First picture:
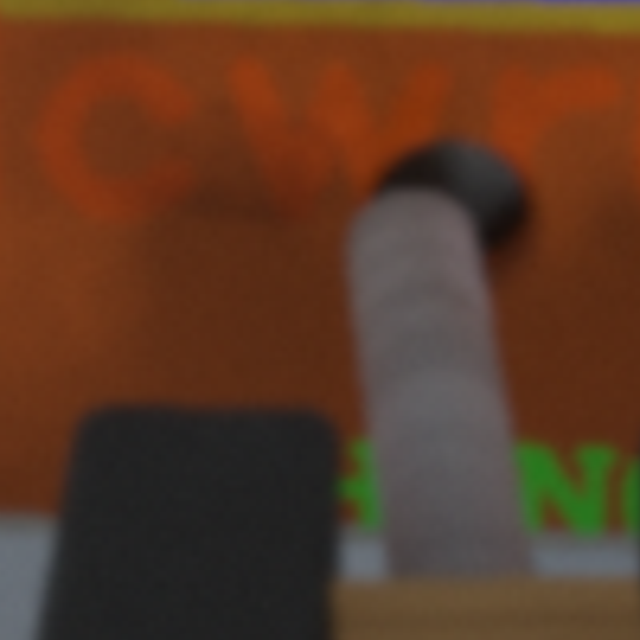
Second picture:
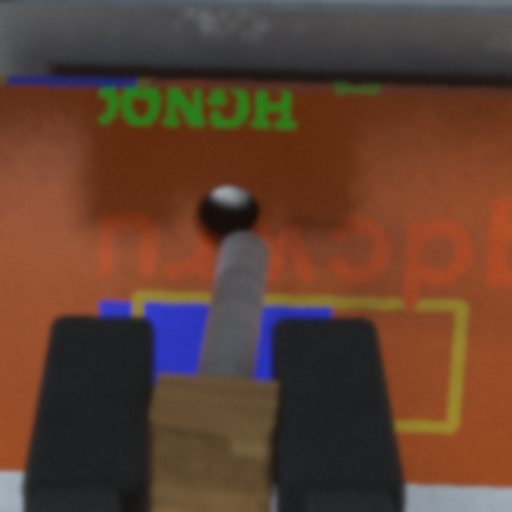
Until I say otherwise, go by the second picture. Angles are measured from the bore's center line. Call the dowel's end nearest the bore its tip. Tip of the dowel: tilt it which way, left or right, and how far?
5° to the left
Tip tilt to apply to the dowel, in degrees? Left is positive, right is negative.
+5°
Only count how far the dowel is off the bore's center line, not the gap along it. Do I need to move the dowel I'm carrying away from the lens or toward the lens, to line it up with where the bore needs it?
I need to move it toward the lens.
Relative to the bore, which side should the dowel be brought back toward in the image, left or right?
Left
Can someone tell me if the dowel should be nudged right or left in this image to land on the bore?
It should be nudged left.
